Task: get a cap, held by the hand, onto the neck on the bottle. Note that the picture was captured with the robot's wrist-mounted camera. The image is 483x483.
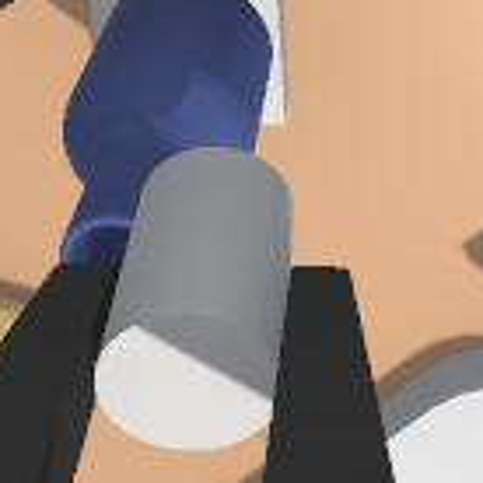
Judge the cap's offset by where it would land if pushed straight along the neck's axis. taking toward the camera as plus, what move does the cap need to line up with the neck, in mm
-12.7 mm

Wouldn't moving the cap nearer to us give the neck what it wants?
No

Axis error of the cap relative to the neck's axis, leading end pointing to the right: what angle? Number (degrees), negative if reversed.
-2

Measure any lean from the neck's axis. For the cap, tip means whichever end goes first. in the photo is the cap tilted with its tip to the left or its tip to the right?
left
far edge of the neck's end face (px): (106, 304)

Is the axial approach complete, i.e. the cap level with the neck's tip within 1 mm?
yes
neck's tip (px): (117, 263)
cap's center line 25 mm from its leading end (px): (190, 375)
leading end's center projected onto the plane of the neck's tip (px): (218, 204)

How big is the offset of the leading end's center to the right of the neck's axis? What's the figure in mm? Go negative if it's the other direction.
9.8

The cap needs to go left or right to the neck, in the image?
Left
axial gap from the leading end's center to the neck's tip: 0.5 mm
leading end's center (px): (217, 207)
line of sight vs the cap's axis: 40°
